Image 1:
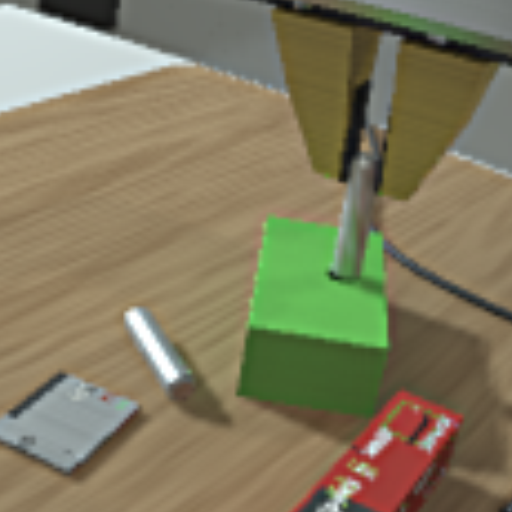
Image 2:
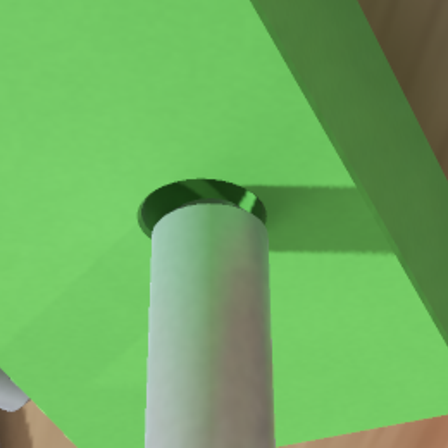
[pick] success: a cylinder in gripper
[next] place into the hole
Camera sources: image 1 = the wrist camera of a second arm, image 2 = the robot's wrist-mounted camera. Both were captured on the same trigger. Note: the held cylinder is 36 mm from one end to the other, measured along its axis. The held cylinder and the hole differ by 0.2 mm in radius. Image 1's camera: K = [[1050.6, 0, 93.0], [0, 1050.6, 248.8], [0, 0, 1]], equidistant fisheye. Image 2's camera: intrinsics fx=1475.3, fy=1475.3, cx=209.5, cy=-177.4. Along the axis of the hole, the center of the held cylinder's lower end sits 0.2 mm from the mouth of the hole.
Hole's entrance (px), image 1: (343, 275)
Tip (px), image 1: (345, 275)
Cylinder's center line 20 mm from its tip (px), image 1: (358, 210)
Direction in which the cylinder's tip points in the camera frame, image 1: [-0.07, 0.88, 0.46]
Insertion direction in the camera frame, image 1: [-0.07, 0.88, 0.46]
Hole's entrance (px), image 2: (201, 217)
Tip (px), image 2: (210, 220)
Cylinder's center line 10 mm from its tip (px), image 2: (210, 347)
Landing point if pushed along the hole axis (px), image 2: (210, 218)
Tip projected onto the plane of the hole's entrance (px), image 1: (345, 276)

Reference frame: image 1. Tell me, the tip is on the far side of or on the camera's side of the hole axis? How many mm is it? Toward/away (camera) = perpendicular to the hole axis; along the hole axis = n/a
0 mm
